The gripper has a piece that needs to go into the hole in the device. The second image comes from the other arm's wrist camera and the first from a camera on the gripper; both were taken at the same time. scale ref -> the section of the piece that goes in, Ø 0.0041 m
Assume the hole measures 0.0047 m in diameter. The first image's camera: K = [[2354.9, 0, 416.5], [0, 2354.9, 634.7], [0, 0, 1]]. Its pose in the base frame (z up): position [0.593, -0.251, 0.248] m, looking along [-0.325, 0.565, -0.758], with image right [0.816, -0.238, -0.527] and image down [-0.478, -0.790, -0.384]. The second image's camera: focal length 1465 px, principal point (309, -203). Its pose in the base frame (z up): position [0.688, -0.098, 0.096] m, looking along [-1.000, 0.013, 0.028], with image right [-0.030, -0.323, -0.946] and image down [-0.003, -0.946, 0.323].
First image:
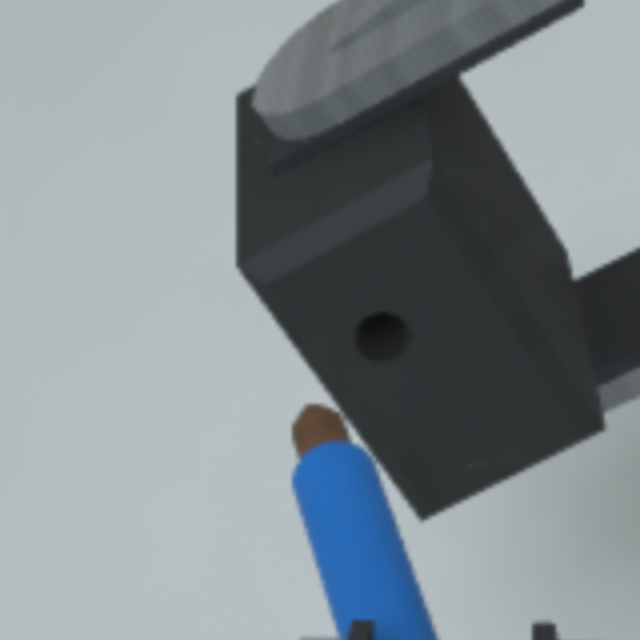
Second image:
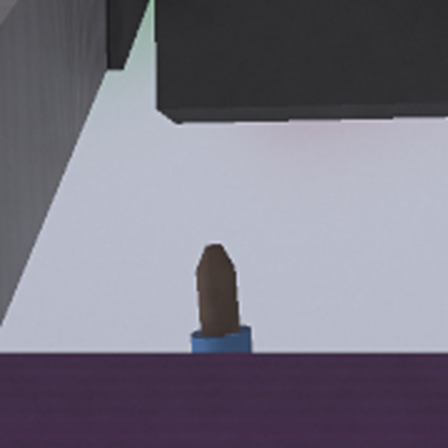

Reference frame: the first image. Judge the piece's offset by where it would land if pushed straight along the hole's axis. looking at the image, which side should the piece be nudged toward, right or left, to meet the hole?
right
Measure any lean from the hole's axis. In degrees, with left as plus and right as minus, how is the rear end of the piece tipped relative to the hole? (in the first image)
-9°
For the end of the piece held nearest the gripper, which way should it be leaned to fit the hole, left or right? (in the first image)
left
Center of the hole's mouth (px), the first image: (382, 337)
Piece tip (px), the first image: (312, 412)
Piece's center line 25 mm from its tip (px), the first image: (380, 615)
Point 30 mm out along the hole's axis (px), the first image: (403, 561)
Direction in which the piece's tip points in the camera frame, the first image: [-0.22, -0.61, 0.76]
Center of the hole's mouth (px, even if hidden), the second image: (269, 101)
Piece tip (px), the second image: (213, 245)
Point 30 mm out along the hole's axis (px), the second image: (271, 398)
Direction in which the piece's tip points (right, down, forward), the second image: [-0.09, -0.99, 0.13]
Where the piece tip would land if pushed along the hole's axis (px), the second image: (212, 96)
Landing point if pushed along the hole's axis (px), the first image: (307, 305)
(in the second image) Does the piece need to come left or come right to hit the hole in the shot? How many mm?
Right, 6 mm
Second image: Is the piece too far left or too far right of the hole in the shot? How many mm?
Left, 6 mm
